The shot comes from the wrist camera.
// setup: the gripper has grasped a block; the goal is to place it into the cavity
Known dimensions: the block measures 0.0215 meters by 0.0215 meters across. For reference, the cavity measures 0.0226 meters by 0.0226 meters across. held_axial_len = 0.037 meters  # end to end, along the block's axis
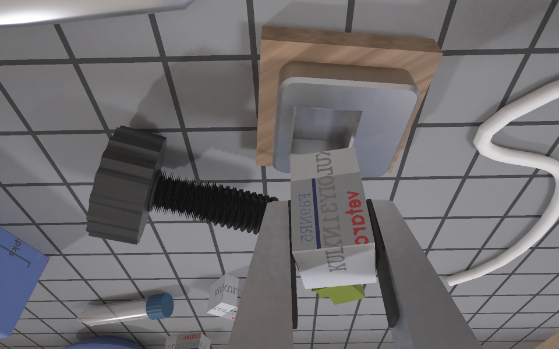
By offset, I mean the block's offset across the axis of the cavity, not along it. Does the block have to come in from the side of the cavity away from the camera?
Yes
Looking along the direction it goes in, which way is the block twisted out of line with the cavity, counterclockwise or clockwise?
It's twisted 17° counterclockwise out of line.
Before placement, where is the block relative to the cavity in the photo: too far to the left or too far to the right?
It's too far to the left.
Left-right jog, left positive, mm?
-0.7 mm
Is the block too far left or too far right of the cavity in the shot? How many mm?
Left, 0.7 mm
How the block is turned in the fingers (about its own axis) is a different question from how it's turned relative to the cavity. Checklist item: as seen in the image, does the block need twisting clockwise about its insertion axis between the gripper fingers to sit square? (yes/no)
Yes
